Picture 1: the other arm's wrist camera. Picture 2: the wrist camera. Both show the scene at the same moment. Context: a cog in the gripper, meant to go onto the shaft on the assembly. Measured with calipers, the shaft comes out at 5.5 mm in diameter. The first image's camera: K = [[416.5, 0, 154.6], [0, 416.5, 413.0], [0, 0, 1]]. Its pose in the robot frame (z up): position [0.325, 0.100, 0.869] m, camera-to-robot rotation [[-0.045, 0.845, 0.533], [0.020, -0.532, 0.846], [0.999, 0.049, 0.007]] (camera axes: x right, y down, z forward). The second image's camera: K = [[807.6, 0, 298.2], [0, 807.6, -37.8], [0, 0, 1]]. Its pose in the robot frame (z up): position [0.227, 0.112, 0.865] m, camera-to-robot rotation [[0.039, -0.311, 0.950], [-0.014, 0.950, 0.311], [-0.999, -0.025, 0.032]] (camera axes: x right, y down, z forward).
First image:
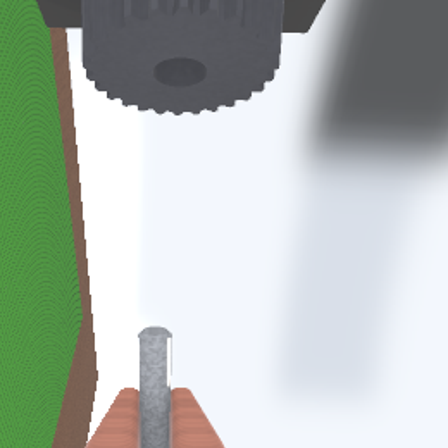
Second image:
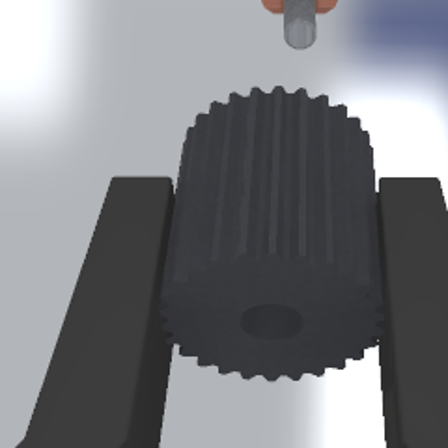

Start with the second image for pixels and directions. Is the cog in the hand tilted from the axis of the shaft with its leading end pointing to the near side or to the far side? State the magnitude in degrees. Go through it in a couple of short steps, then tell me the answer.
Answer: Leading end at x=278, y=154
20 mm back along its center line: x=272, y=300
If it were straight, that would be at x=274, y=258
The difference has a component of 47.5 px to the far side
At about 7.94 px/mm, that's 47.5 / 7.94 = 6.0 mm
Its rear end leans asin(6.0 / 20) = 17° that way, so its leading end points to the near side
Answer: 17° to the near side

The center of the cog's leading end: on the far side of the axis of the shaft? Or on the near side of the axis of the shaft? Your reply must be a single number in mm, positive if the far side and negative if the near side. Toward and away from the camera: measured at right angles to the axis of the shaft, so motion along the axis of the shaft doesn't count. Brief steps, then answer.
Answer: The second image: leading end at x=278, y=154, shaft at x=300, y=36
The first image: leading end at x=179, y=73, shaft at x=155, y=330
Let g be the gap along the axis, d the offset away from the second image's camera, and s the offset to the right in the second image
s ≈ -3.1 mm
In the second image it looks 14.8 mm out along the axis: 0.4 g + 0.92 d + 0.03 s = 14.8
In the first image it looks 31.4 mm out along the axis: 0.93 g + 0.36 d + 0.01 s = 31.4
Solving: g = 33.1 mm, d = 1.8 mm
Answer: 1.8

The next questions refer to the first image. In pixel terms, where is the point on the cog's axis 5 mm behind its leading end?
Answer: x=181, y=24

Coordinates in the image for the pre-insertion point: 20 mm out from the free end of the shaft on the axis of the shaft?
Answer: x=155, y=191

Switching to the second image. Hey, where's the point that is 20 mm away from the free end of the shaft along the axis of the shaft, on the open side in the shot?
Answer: x=301, y=92

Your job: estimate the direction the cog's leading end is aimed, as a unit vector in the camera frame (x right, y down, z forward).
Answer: [0.01, -0.58, 0.81]

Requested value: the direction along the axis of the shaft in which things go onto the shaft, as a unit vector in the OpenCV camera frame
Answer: [-0.01, -0.31, 0.95]

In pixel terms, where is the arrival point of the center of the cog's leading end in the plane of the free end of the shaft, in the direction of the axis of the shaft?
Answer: x=281, y=47

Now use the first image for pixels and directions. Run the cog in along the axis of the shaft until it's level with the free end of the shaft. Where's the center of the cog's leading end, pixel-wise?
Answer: x=173, y=326

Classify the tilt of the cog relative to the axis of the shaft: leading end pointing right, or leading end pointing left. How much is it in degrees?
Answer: 1° left
